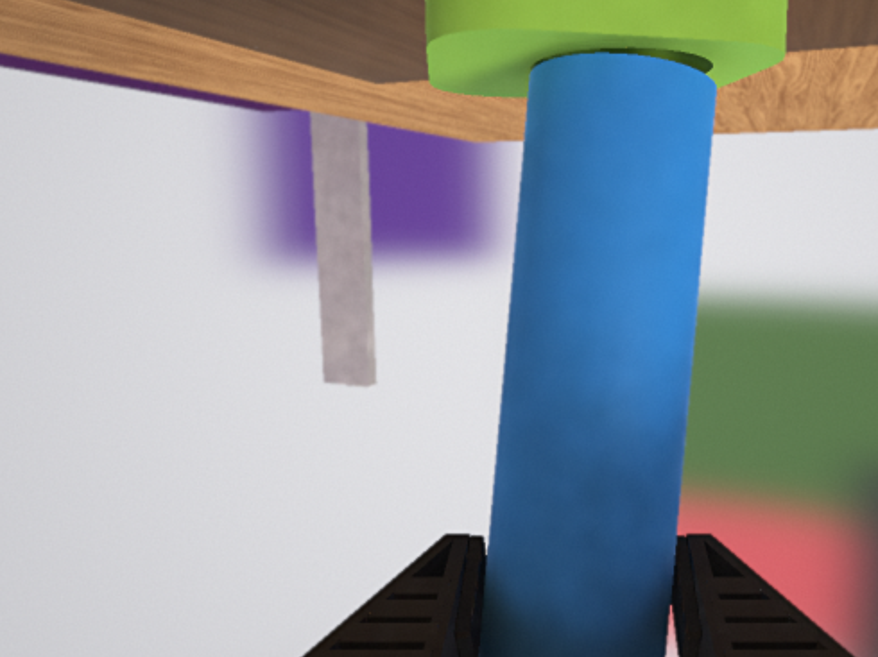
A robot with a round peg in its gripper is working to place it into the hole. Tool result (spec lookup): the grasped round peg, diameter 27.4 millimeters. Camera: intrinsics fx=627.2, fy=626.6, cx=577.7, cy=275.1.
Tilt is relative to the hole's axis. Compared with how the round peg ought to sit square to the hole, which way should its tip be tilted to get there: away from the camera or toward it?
Toward it
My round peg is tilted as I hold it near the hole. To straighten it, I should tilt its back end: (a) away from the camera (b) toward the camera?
a
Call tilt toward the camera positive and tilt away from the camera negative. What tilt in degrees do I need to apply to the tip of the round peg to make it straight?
+6.9°
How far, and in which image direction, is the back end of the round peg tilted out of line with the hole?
4.6° to the left
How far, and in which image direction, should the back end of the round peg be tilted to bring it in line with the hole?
4.6° to the right
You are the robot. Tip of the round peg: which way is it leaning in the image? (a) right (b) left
a
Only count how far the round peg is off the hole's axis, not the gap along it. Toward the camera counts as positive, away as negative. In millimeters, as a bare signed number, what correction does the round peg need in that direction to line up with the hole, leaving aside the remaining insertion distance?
-4.3
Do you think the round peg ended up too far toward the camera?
Yes
